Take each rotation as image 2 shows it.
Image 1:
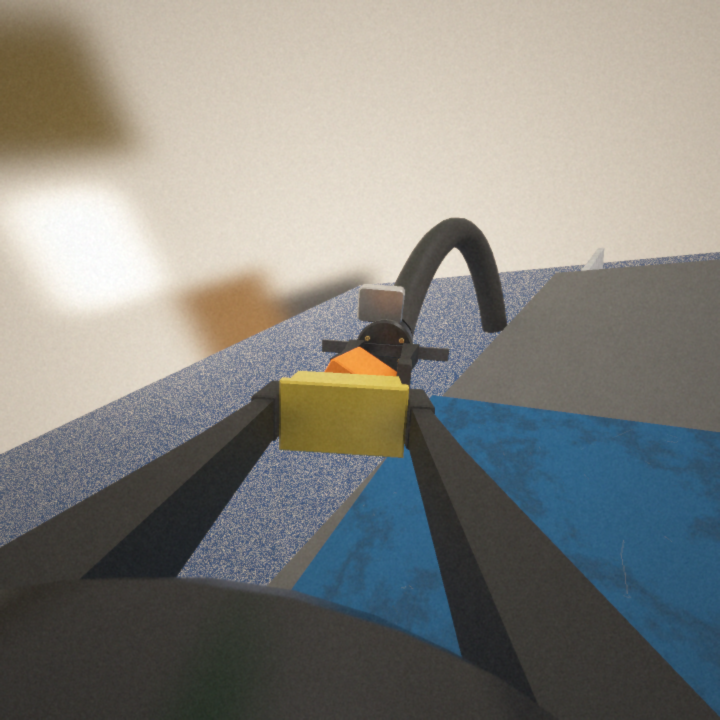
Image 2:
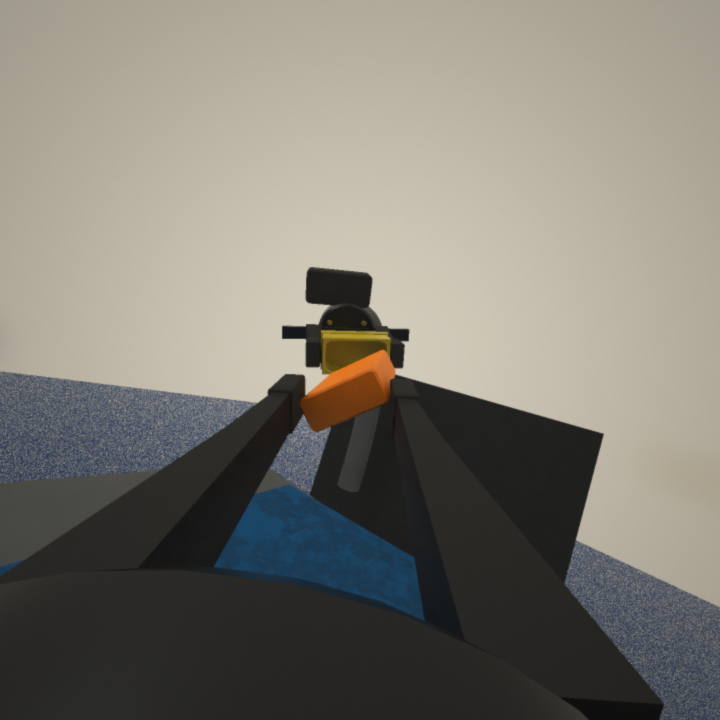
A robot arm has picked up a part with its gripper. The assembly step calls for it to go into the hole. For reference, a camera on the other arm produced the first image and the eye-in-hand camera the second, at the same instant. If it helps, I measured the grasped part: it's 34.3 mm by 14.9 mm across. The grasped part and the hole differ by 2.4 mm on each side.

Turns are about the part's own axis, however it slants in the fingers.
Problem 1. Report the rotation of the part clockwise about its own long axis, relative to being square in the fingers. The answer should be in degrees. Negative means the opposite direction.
-28
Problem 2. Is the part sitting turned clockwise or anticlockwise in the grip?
Anticlockwise
